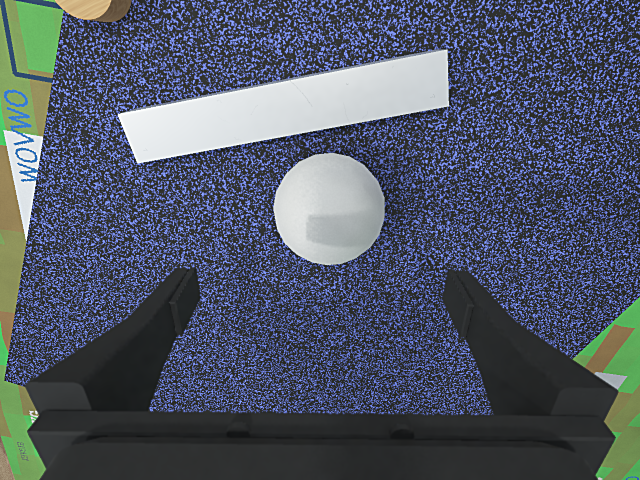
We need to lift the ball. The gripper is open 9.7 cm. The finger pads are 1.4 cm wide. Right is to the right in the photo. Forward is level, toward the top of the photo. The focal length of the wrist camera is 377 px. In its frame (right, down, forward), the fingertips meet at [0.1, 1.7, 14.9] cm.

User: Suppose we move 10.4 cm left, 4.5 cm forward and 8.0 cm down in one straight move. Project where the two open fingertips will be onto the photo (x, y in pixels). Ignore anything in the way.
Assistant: [35, 126] and [217, 127]

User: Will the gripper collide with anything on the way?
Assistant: No

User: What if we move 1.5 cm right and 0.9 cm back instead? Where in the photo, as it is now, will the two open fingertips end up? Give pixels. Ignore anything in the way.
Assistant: [238, 300] and [477, 302]

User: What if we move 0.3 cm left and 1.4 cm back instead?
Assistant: [197, 311] and [432, 313]
